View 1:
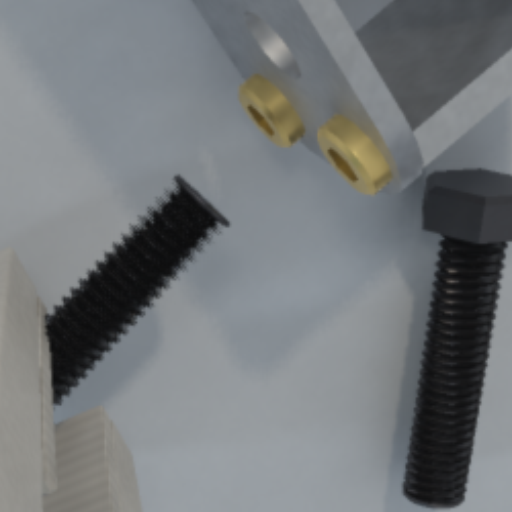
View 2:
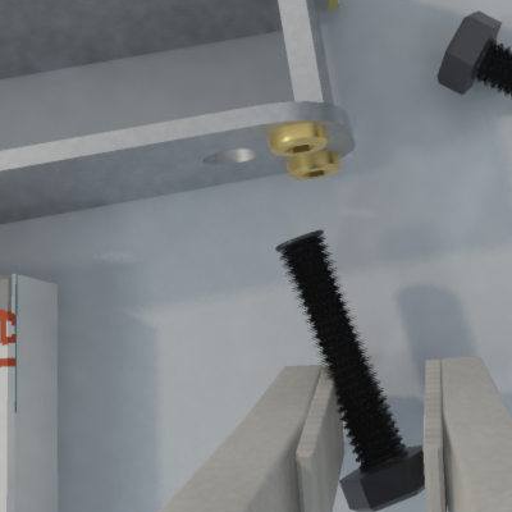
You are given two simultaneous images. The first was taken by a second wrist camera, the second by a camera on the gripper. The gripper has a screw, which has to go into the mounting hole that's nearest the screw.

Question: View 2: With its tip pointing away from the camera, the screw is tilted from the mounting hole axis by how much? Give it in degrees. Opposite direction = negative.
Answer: -4
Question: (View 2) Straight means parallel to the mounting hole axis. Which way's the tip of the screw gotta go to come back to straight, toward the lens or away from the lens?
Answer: Away
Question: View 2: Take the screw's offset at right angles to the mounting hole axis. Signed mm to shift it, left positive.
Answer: 6.0 mm
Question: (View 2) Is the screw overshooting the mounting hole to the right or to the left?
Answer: right
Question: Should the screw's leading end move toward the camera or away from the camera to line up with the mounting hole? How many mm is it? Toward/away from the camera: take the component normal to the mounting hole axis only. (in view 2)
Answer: 1.2 mm away
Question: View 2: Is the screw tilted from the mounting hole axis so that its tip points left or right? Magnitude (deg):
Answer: 11° left
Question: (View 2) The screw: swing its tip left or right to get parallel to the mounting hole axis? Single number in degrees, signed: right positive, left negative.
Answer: 11
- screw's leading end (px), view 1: [204, 198]
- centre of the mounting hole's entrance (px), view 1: [272, 45]
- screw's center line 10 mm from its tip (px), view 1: [115, 293]
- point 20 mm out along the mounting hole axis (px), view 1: [67, 218]
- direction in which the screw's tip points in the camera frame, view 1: [0.66, -0.71, -0.23]
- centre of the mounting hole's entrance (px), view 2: [231, 156]
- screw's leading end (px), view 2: [299, 238]
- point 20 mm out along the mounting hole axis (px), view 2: [258, 329]
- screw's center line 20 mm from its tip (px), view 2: [362, 405]
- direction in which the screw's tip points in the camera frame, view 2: [-0.36, -0.93, 0.05]
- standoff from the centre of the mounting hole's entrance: 10.8 mm
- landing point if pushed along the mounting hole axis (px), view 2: [284, 146]
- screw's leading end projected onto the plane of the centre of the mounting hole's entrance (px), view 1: [313, 107]
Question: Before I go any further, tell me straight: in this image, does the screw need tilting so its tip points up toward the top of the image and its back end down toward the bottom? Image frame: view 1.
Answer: No
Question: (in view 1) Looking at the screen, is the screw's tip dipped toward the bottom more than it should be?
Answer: No
